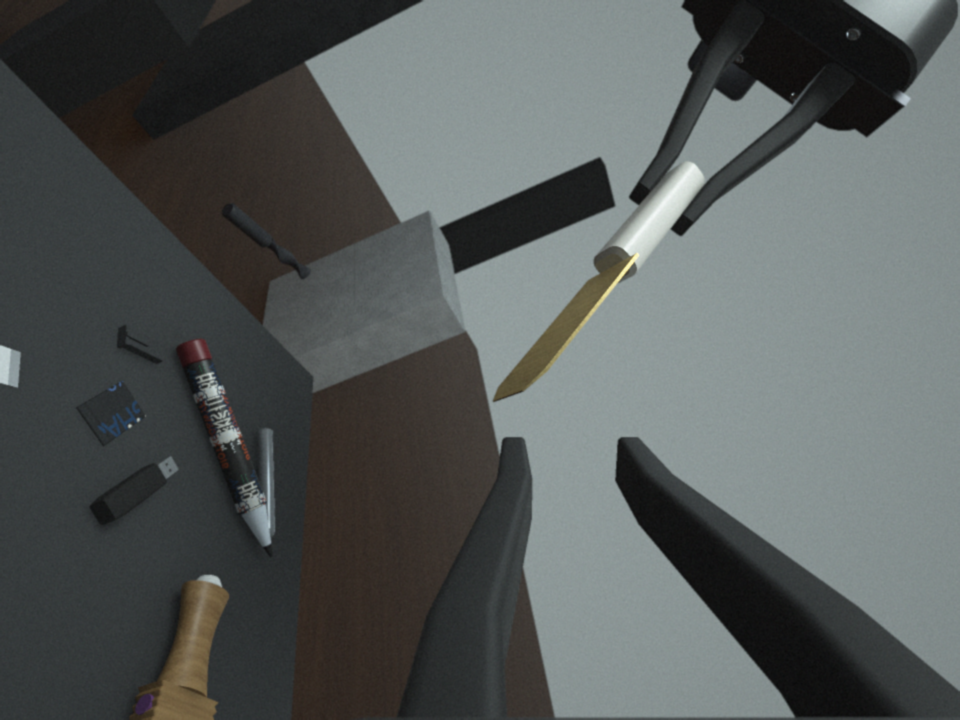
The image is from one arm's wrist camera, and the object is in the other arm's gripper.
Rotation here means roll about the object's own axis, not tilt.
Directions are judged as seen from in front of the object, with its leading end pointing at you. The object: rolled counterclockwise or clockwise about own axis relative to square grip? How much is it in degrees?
18 degrees clockwise
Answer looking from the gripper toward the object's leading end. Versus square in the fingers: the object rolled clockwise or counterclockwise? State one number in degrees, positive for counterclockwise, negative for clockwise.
18
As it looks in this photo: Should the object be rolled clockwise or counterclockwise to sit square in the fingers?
counterclockwise
